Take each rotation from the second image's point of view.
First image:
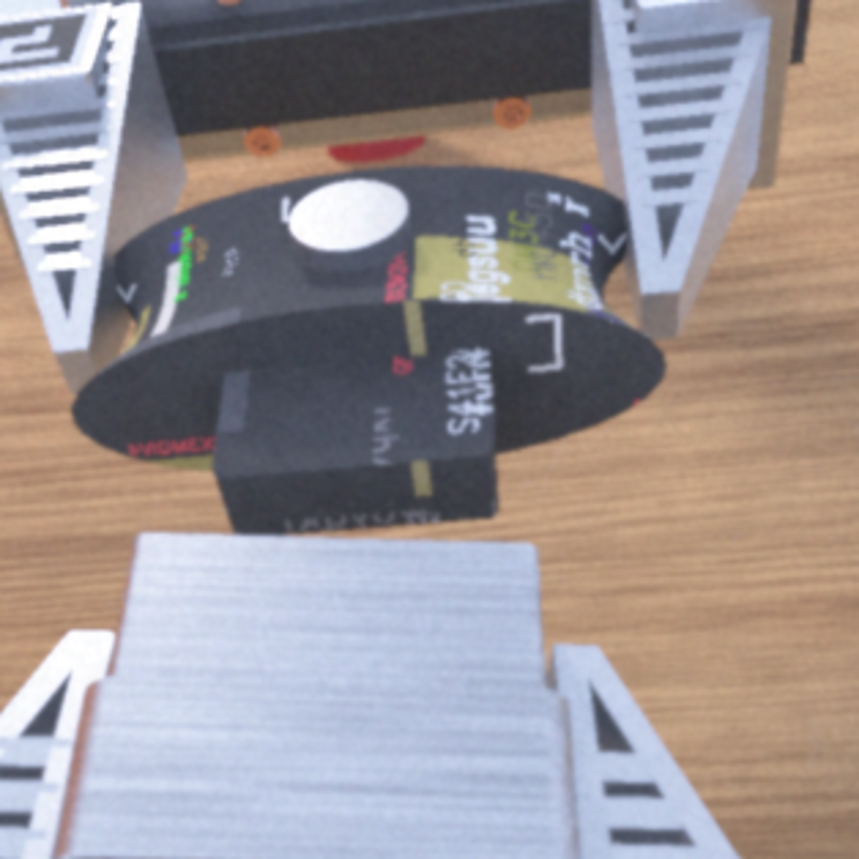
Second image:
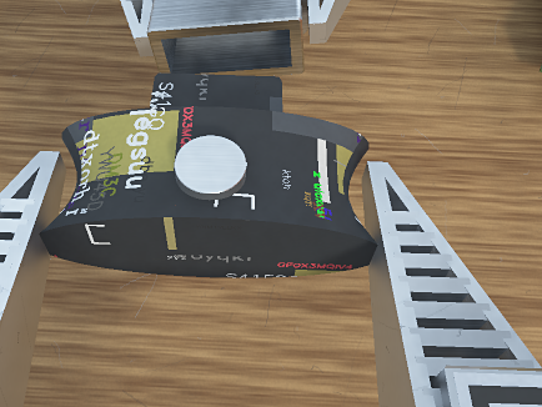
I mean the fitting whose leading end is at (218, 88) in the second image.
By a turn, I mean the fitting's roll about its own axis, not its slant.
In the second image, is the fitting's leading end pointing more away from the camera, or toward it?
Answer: away
